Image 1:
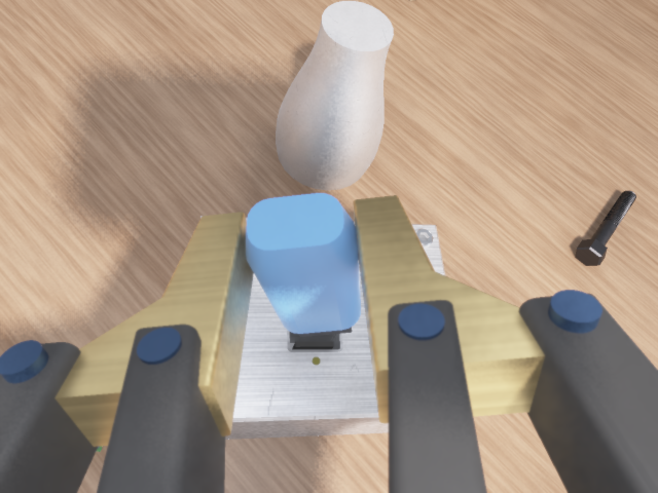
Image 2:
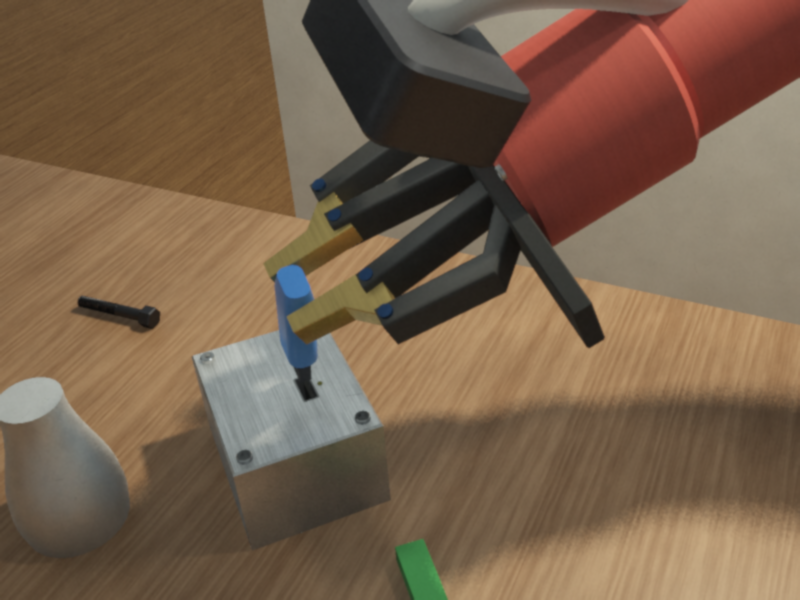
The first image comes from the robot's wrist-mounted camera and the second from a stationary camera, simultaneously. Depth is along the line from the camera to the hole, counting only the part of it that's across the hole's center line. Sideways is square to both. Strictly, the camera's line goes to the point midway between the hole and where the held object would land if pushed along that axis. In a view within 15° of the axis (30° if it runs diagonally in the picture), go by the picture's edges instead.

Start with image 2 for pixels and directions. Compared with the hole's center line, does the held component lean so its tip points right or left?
left
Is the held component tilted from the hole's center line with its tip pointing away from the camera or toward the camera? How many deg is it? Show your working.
If it were straight, the held component would be seen about 49° from end-on
It's seen about 34° from end-on
Its back end leans 49 - 34 = 15° toward the camera, so its tip points away from the camera
Answer: away, 15°
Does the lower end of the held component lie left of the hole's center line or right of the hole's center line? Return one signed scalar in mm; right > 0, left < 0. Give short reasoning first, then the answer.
Tip at (300,368), hole at (306,388)
Gap along the axis ≈ 9.1 mm
Pushed straight in, it lands at (303,387)
Its miss has a component of 2.3 px left
Scale that way ≈ 2.76 px/mm
Offset = 2.3 / 2.76 = 0.8 mm
Answer: -0.8
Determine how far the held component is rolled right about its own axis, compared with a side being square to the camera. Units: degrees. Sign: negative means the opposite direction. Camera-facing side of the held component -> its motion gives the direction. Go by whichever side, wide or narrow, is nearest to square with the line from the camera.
16
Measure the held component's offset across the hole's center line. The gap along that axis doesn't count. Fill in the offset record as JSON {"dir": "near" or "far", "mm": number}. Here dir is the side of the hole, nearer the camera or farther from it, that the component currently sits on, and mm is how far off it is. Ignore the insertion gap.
{"dir": "far", "mm": 0.8}
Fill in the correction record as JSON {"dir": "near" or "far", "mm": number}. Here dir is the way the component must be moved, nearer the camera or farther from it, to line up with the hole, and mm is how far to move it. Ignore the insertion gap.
{"dir": "near", "mm": 0.8}
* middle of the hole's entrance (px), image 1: (315,339)
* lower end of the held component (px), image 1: (325,325)
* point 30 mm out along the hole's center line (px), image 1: (340,295)
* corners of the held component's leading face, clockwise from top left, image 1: (299,318), (350,313), (352,332), (299,337)
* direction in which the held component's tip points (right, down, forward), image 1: [0.10, 0.44, 0.89]
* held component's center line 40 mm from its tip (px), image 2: (294,298)
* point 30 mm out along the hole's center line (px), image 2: (295,324)
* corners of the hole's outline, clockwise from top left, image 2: (294,379), (307,375), (318,396), (304,401)
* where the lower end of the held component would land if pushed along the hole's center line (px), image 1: (318,337)
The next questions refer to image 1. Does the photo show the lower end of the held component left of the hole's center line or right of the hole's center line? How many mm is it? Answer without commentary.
right, 0.5 mm
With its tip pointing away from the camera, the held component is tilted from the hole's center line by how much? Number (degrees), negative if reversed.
8
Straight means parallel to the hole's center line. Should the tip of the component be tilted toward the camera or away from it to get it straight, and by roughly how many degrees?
Toward the camera, 8°
